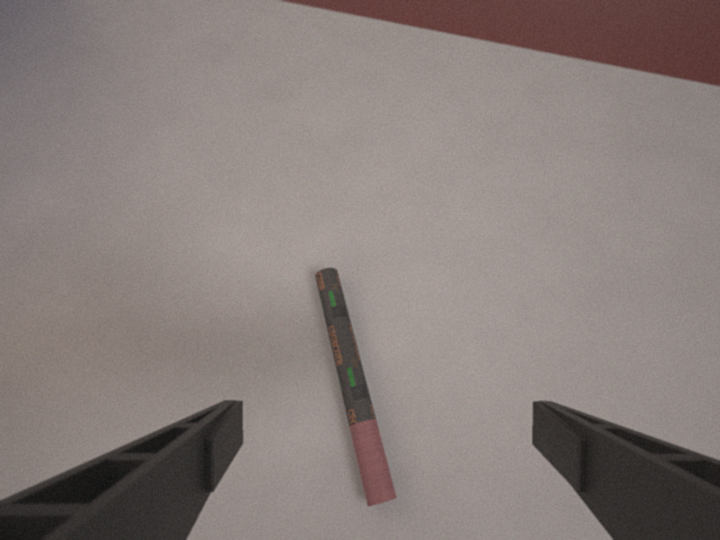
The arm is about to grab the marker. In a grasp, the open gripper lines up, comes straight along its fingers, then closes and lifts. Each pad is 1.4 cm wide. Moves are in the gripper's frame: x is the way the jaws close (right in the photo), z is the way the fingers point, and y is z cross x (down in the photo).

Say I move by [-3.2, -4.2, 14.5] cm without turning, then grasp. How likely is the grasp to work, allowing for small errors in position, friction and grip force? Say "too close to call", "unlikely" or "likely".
too close to call

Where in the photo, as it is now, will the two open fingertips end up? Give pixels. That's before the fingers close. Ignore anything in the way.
[258, 271] and [390, 271]
